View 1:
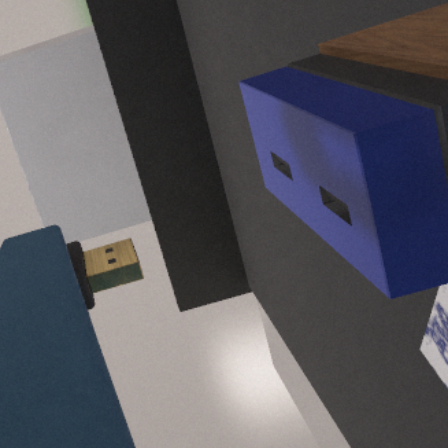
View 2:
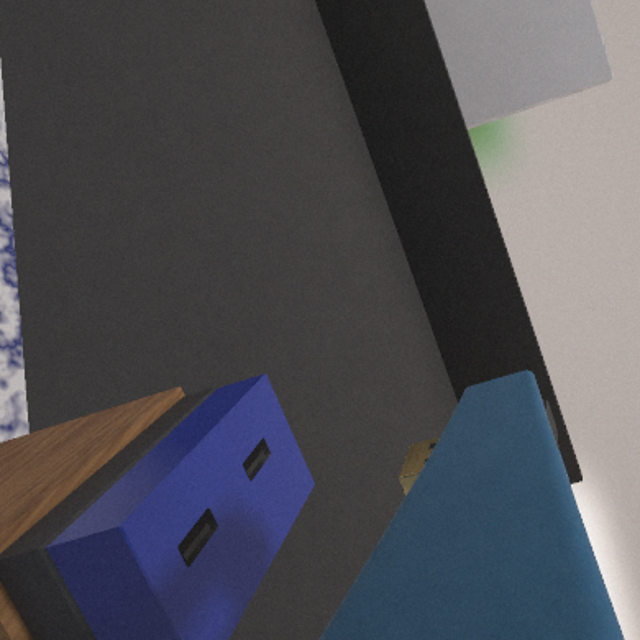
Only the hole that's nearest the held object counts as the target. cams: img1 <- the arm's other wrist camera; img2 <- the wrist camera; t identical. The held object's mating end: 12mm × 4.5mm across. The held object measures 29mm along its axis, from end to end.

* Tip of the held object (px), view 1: (137, 257)
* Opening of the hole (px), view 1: (334, 204)
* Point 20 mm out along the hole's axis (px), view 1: (243, 231)
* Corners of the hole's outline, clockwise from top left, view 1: (318, 184), (347, 205), (352, 226), (323, 204)
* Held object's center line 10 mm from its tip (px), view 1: (95, 269)
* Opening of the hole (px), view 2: (198, 536)
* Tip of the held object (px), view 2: (408, 470)
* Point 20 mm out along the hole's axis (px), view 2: (291, 509)
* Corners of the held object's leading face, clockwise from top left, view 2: (410, 444), (417, 463), (405, 498), (397, 478)
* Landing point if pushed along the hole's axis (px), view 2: (204, 529)
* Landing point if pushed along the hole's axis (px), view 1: (329, 201)
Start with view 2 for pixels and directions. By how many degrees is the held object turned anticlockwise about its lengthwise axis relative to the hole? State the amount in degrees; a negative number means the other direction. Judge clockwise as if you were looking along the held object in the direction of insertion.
0
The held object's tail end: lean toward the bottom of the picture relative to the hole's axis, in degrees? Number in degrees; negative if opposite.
1
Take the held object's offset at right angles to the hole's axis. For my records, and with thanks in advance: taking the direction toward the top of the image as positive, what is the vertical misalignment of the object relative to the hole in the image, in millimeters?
+1 mm
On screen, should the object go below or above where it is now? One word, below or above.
below
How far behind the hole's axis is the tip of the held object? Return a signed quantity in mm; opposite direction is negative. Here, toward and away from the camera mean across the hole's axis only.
2
